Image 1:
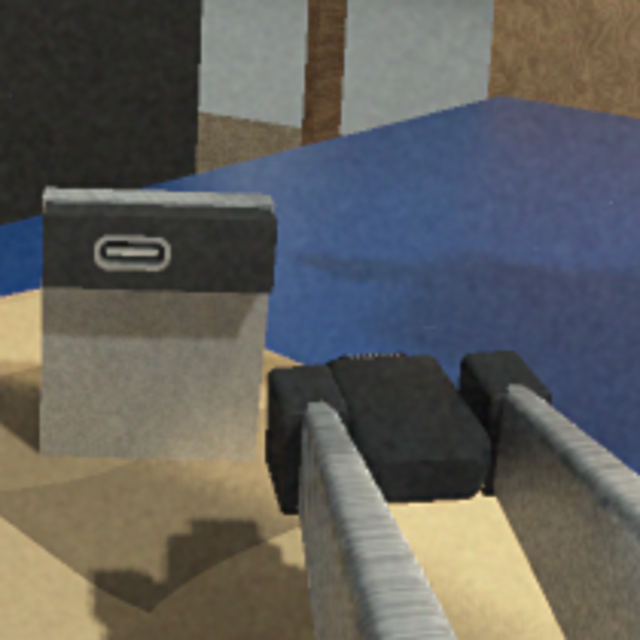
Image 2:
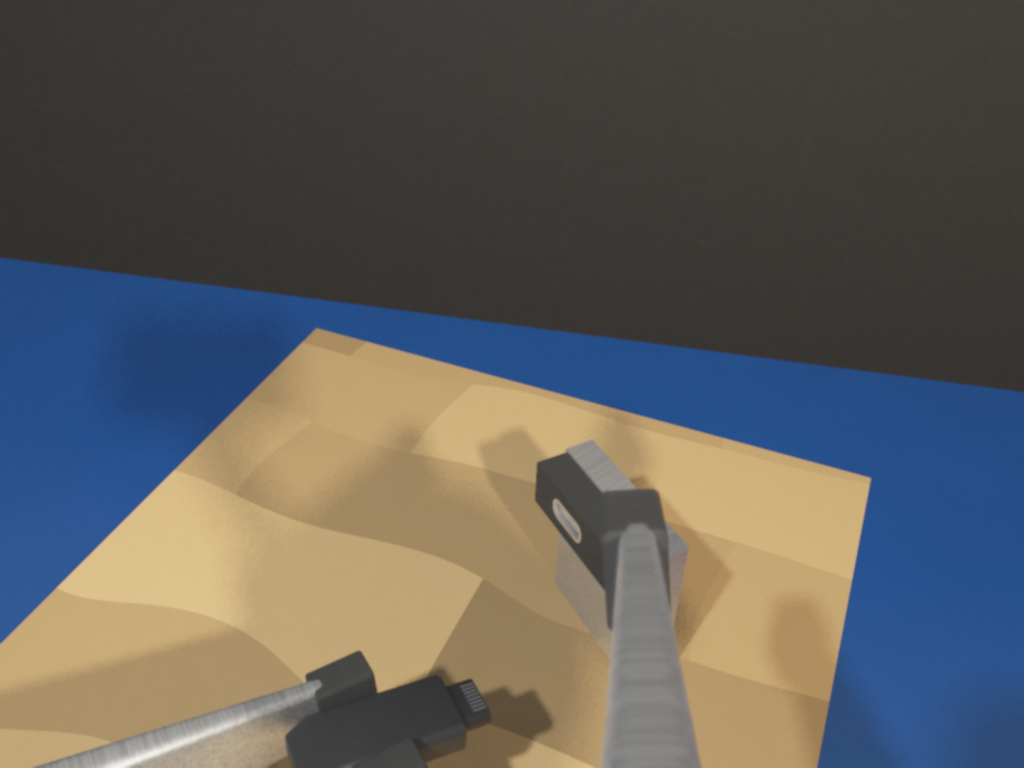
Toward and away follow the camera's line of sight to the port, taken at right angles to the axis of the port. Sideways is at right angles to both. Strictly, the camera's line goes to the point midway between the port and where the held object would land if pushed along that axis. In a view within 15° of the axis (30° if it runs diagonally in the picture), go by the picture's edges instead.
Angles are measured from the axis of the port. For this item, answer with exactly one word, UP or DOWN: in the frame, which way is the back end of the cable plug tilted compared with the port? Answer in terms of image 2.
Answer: UP

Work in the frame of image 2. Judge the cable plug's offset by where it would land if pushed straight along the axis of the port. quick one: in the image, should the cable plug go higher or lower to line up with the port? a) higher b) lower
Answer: a

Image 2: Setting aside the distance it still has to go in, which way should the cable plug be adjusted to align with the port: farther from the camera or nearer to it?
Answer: Farther

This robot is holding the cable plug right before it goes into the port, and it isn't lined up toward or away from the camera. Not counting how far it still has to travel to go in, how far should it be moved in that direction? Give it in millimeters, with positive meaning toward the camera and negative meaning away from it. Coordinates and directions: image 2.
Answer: -20.9 mm

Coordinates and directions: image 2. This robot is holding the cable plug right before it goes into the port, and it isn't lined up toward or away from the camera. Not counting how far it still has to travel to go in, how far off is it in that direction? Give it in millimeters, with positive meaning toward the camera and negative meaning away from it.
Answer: +20.9 mm
